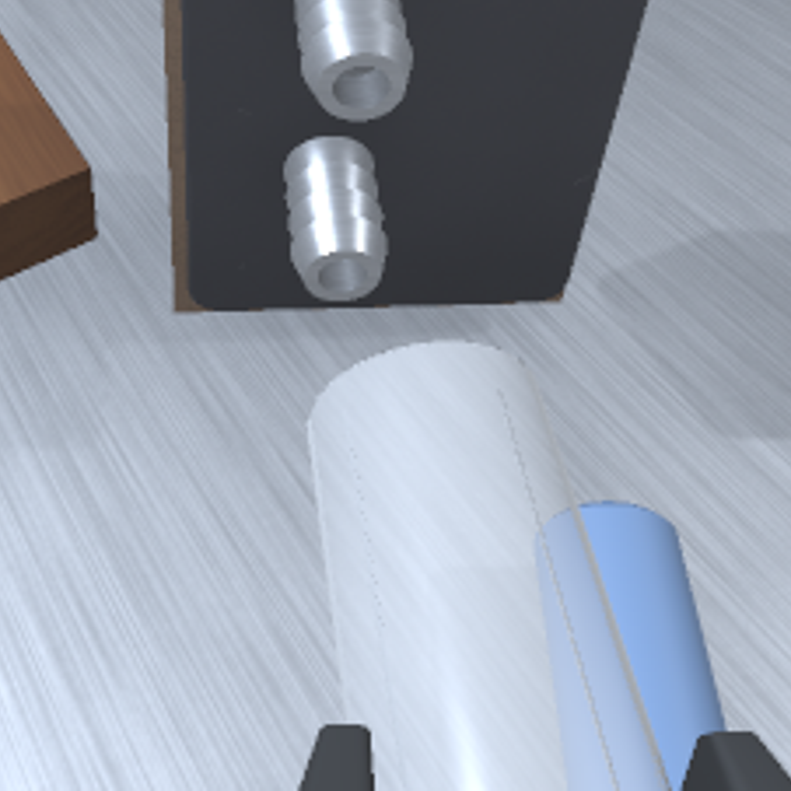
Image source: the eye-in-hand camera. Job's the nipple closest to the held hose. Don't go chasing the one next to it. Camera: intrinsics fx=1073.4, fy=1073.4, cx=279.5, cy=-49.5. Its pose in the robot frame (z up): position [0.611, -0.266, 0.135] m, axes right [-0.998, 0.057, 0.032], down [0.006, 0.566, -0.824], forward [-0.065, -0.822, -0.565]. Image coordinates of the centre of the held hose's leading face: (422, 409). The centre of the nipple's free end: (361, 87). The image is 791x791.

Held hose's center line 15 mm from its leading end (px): (473, 630)
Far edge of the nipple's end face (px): (367, 119)
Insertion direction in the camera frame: [-0.06, -0.57, 0.82]
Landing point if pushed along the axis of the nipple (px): (366, 99)
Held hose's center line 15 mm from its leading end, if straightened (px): (462, 629)
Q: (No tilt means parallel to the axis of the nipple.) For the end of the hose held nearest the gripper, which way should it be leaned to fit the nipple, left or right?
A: left
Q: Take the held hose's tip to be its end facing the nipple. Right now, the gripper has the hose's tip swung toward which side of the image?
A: Left
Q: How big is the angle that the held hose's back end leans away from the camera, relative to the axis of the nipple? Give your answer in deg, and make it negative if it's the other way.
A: 2
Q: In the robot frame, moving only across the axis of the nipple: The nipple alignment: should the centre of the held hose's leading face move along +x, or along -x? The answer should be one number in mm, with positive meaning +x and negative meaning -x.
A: 0.6
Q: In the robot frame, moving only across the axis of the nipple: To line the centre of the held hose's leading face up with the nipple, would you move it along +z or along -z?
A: +z
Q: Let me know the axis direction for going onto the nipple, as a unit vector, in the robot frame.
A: [0.00, -1.00, 0.00]
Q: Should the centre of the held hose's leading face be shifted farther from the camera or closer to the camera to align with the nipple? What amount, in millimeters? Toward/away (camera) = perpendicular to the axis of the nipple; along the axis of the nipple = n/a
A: 1.6 mm closer
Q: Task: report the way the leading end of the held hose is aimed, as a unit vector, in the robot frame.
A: [0.05, -1.00, 0.02]
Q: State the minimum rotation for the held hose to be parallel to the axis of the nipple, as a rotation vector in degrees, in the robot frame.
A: [1, 0, -3]
